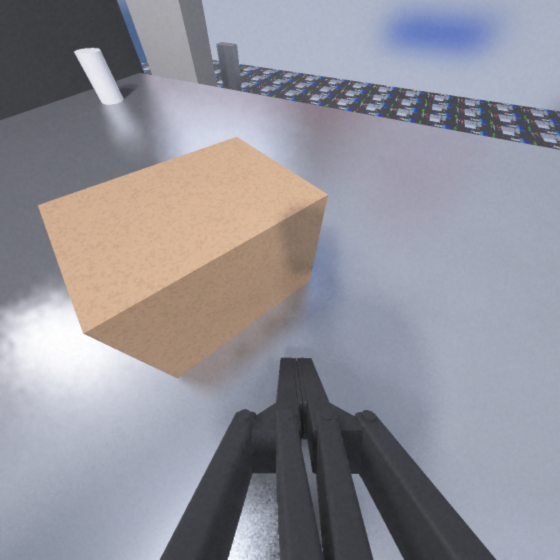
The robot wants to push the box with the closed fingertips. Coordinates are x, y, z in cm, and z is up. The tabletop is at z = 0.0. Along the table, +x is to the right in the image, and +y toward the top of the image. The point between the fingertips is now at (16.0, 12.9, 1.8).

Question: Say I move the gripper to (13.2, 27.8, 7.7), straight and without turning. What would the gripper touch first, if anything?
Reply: The box
